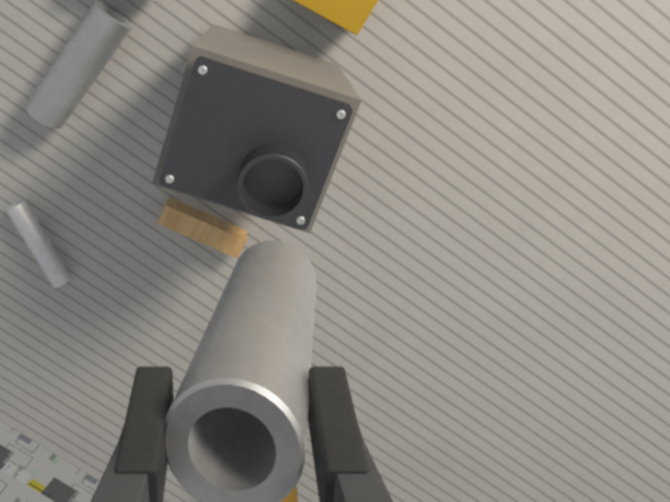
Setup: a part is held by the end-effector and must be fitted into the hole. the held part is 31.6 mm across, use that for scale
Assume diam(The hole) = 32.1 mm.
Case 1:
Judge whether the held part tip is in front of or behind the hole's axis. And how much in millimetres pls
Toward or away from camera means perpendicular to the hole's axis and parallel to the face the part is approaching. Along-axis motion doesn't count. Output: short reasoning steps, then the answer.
Tip at (274, 281), hole at (272, 188)
Gap along the axis ≈ 86.6 mm
Pushed straight in, it lands at (273, 193)
Its miss has a component of 4.9 px away from the viewer
Scale that way ≈ 1.79 px/mm
Offset = 4.9 / 1.79 = 2.7 mm
Answer: 2.7 mm behind
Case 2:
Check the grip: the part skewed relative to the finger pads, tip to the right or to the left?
Right
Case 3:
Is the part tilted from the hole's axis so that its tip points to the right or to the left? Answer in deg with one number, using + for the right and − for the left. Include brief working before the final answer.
Tip at (274, 281)
50 mm back along its center line: (257, 346)
If it were straight, that would be at (275, 371)
The difference has a component of 17.5 px to the left
At about 3.43 px/mm, that's 17.5 / 3.43 = 5.1 mm
Its back end leans asin(5.1 / 50) = 6° that way, so its tip points to the right
Answer: 6
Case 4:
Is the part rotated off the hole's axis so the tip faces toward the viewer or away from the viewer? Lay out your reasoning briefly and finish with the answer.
If it were straight, the part would be seen about 31° from end-on
It's seen about 23° from end-on
Its back end leans 31 - 23 = 8° toward the viewer, so its tip points away from the viewer
Answer: Away
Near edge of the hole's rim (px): (272, 159)
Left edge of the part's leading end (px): (233, 279)
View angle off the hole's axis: 22 deg
